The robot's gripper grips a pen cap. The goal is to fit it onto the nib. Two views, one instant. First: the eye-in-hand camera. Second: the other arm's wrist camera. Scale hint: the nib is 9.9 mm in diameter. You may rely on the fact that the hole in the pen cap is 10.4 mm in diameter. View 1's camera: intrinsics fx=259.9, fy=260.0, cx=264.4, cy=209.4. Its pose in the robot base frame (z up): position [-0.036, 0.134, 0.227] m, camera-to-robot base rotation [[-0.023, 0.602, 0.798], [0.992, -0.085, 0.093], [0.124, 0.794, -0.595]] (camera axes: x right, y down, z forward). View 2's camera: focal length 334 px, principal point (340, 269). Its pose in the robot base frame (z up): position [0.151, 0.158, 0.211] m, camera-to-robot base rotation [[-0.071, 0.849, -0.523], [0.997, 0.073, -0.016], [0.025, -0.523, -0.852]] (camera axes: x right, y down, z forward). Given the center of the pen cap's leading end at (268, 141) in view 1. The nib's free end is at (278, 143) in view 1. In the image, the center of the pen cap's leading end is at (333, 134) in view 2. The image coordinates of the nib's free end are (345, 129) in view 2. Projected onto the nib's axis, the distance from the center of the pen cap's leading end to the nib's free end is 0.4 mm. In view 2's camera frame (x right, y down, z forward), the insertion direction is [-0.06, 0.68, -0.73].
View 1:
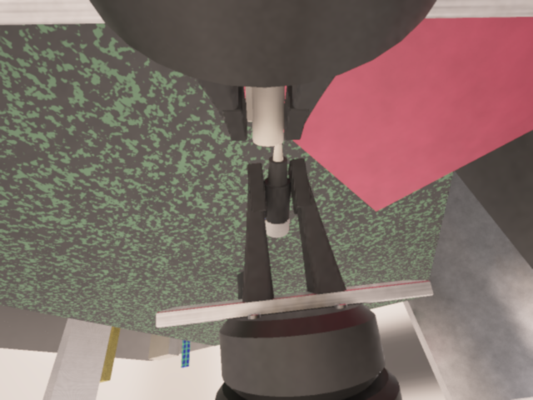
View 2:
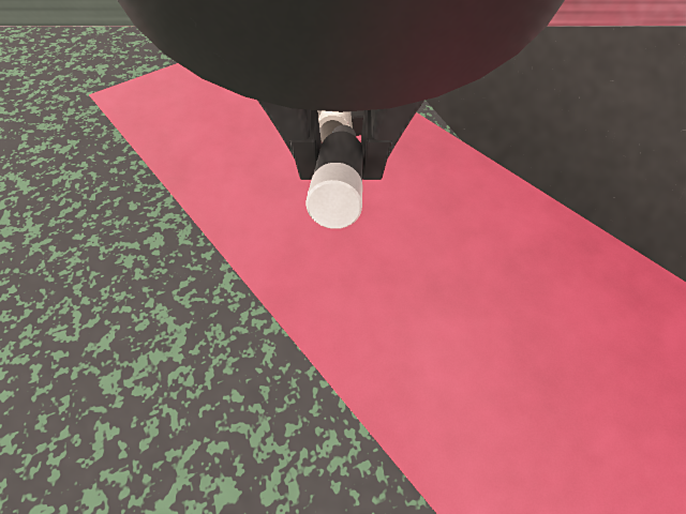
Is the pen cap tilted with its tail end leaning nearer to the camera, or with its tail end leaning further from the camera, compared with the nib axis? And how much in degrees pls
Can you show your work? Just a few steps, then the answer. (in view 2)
Leading end at (333, 134)
20 mm back along its center line: (336, 118)
If it were straight, that would be at (336, 116)
The difference has a component of 2.1 px further from the camera
At about 2.45 px/mm, that's 2.1 / 2.45 = 0.9 mm
Its tail end leans asin(0.9 / 20) = 3° that way, so its leading end points nearer to the camera
=> further, 3 degrees

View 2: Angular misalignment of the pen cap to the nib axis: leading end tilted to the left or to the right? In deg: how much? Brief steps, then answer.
Leading end at (333, 134)
20 mm back along its center line: (336, 118)
If it were straight, that would be at (336, 116)
The difference has a component of 0.4 px to the right
At about 2.37 px/mm, that's 0.4 / 2.37 = 0.2 mm
Its tail end leans asin(0.2 / 20) = 1° that way, so its leading end points to the left
=> left, 1 degree

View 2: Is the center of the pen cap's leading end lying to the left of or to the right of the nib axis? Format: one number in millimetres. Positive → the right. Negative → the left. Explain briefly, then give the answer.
Leading end at (333, 134), nib at (345, 129)
Gap along the axis ≈ 0.4 mm
Pushed straight on, it lands at (333, 134)
Its miss has a component of 10.8 px to the left
Scale that way ≈ 2.67 px/mm
Offset = 10.8 / 2.67 = 4.0 mm
=> -4.0
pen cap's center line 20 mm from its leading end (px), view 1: (267, 95)
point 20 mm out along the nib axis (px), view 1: (279, 97)
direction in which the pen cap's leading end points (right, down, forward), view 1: [0.01, 0.82, 0.57]
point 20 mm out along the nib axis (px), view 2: (347, 111)
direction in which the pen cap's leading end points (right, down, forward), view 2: [-0.06, 0.65, -0.76]
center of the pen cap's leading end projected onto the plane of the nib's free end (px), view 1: (268, 141)
